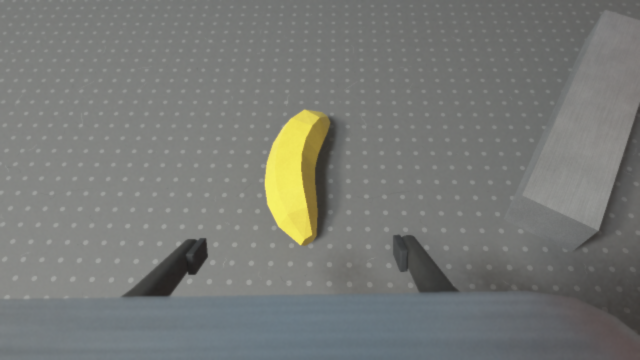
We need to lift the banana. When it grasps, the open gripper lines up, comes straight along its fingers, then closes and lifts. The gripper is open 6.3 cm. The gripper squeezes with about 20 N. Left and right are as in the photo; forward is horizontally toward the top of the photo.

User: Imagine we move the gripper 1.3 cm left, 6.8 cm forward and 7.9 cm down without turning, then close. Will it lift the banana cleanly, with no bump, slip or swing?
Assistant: Yes.
